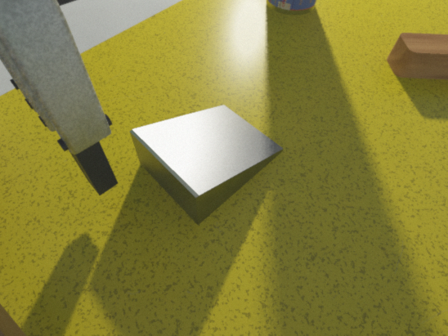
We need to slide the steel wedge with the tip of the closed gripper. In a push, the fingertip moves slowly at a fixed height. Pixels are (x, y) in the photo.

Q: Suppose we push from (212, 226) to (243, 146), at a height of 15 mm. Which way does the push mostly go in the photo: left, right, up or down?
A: up

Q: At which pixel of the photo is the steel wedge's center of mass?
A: (200, 156)

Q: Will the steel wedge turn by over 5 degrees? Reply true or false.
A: true
